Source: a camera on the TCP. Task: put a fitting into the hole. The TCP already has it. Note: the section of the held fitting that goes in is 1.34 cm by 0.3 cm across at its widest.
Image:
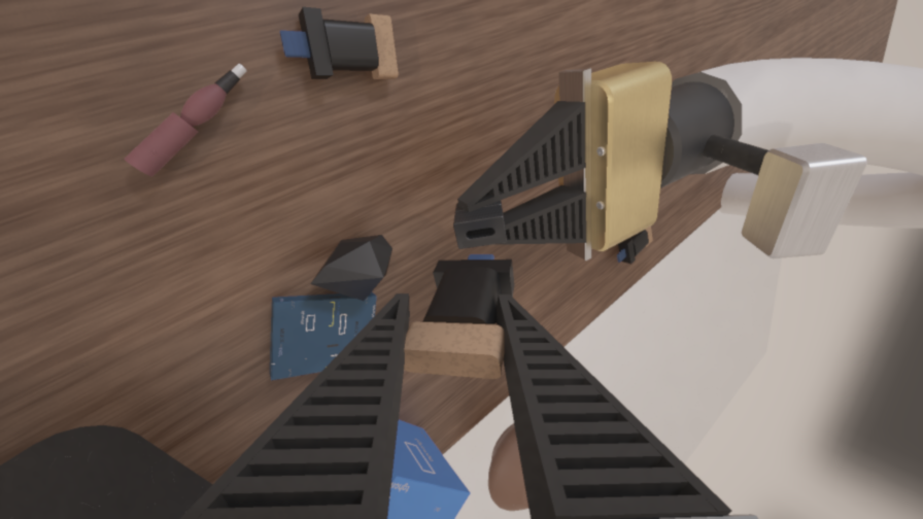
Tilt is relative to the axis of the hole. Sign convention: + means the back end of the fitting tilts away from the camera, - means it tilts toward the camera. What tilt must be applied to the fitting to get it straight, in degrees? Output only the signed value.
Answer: -2
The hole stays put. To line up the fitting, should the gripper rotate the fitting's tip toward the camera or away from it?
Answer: Rotate the tip 2° away from the camera.
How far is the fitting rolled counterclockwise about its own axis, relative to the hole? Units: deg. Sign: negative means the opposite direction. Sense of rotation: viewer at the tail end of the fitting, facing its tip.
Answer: -2
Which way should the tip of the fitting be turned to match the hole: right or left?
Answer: Left
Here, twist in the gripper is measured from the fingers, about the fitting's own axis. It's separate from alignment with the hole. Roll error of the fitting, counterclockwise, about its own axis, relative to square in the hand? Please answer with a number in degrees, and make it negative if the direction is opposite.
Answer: 12
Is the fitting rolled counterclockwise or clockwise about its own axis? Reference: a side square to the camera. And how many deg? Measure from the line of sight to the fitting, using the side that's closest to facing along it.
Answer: 22° counterclockwise
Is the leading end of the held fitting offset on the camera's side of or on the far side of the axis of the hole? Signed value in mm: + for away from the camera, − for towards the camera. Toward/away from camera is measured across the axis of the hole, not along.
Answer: 6.5
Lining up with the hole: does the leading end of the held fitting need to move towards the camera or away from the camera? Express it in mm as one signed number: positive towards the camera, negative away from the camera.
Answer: 6.5
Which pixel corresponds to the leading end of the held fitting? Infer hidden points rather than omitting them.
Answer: (481, 256)
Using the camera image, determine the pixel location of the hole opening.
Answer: (480, 233)
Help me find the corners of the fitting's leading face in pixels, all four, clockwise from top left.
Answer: (468, 254), (493, 254), (493, 258), (469, 259)
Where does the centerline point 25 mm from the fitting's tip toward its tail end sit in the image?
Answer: (471, 287)
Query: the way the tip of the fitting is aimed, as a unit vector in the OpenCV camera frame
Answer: [0.22, -0.56, 0.80]
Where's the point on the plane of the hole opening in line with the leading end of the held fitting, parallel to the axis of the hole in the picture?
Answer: (481, 244)
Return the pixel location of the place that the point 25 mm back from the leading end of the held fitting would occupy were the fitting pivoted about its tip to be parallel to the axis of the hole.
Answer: (481, 286)
